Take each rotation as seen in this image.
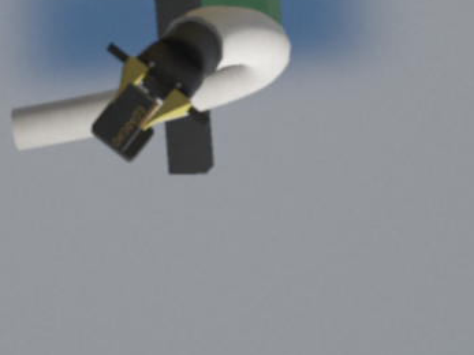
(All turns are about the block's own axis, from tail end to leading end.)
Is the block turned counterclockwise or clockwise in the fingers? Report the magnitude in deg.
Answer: 0°
